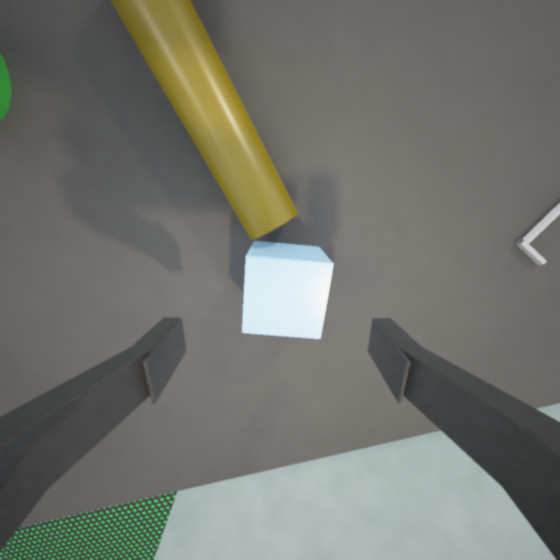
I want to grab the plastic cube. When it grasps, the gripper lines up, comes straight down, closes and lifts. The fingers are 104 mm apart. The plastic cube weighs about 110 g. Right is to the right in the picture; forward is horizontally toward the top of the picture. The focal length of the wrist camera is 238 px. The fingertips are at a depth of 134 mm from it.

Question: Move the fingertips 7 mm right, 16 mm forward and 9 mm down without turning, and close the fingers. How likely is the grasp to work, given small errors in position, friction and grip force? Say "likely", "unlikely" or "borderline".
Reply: unlikely

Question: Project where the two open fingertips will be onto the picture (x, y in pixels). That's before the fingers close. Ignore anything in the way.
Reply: (198, 301) and (378, 302)

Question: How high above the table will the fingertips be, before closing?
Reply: 57 mm

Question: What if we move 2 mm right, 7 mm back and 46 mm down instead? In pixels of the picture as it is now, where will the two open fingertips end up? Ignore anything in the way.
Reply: (210, 309) and (348, 309)
